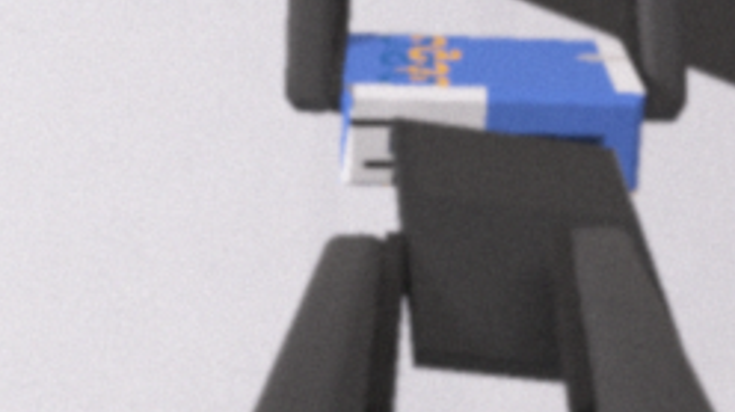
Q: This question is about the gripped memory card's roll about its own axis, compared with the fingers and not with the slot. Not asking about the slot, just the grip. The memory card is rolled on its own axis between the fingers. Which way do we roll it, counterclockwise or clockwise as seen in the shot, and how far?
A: Counterclockwise, 16°

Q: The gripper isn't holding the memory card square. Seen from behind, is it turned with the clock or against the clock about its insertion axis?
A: It's turned with the clock.

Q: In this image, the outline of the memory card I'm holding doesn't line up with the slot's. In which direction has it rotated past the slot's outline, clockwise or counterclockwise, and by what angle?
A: Clockwise, 10°.

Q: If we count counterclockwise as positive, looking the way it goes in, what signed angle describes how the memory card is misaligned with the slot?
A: -10°

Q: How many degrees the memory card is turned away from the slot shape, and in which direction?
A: 10° clockwise

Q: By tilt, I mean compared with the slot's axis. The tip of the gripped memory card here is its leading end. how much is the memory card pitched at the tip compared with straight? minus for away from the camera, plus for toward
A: +14°

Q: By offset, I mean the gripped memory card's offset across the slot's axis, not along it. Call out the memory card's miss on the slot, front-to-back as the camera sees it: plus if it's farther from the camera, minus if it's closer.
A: -5.1 mm

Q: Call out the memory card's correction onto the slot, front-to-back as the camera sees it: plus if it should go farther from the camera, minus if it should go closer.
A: +5.1 mm
